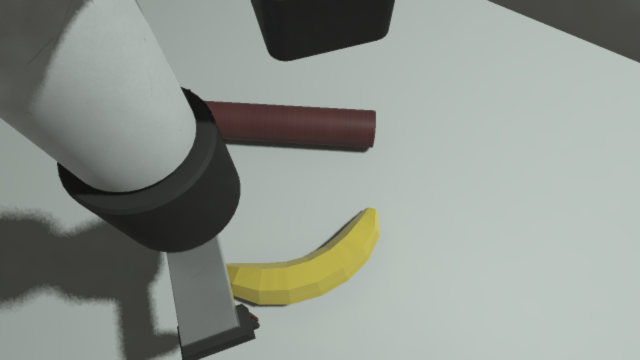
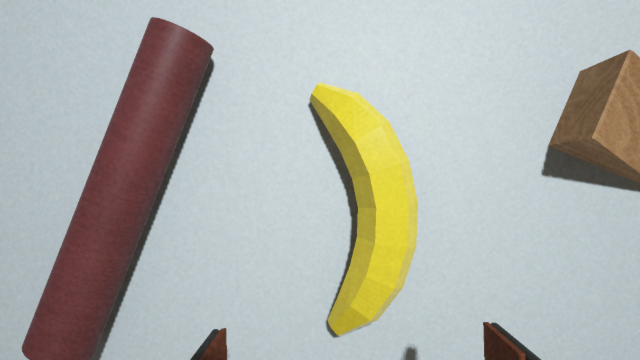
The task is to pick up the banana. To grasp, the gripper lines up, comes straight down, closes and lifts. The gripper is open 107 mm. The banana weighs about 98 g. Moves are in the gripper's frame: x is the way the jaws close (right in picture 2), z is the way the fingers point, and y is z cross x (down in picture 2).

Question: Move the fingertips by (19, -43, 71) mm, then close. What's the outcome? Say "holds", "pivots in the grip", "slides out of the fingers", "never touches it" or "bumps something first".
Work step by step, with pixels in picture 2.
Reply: Open fingertips: (286, 229) and (464, 224)
Their height above the table: 12 mm
Way in: clear.
The fingers overlap it by 19 mm from their tips.
Width at the pads: 37 mm
Once gripped, the pads press on it about 5° from head-on.
Weight: about 98 g
Center of mass: (372, 206), 18 mm horizontally from the middle of where it's gripped
The pads can hold that.
Answer: holds
